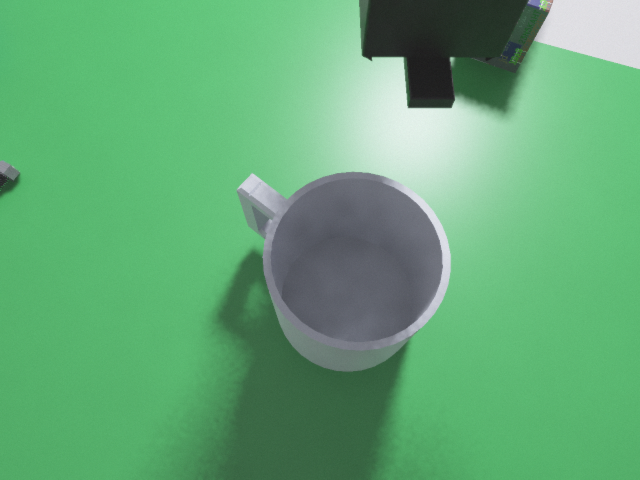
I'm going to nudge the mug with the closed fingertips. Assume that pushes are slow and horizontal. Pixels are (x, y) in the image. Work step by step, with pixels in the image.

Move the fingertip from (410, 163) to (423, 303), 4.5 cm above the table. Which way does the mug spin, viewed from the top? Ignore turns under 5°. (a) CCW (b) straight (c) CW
Center of mass: (341, 277)
Looking along the push, its line passes 4.0 cm left of the center of mass.
Pushing on the left turns it clockwise.
Answer: c
